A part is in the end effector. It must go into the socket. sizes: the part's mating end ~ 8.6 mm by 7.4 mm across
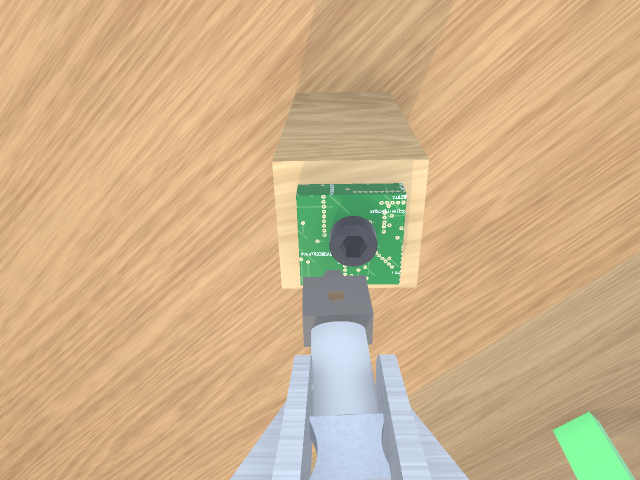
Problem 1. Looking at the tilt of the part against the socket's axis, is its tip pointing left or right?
Left
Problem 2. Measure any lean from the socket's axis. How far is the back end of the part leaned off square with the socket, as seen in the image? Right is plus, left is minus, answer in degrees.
3°
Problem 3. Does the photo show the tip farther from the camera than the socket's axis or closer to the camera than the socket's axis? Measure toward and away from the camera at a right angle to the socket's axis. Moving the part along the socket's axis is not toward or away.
Farther
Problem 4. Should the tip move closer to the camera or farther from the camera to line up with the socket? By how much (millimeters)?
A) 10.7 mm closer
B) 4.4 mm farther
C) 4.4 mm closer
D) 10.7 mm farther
C
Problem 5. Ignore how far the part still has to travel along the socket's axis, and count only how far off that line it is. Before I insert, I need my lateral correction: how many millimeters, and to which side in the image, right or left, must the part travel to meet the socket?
7.1 mm, right
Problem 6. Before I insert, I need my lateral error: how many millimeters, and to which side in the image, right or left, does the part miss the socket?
7.1 mm, left
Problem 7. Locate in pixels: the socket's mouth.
(353, 246)
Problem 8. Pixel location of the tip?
(333, 279)
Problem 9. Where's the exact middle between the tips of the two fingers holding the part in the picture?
(344, 372)
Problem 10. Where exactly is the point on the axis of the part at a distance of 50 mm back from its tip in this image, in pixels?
(345, 408)
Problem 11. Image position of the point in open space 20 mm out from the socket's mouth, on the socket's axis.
(356, 280)
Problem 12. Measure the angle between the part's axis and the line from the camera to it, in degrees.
34°
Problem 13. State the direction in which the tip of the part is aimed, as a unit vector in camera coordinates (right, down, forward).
[-0.04, -0.48, 0.88]
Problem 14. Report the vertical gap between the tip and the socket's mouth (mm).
12.1 mm
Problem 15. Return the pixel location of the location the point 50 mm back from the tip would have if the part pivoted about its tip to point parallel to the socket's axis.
(334, 409)
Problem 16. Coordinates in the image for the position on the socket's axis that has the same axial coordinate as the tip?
(355, 266)
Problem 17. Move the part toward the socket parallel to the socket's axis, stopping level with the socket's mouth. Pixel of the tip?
(333, 259)
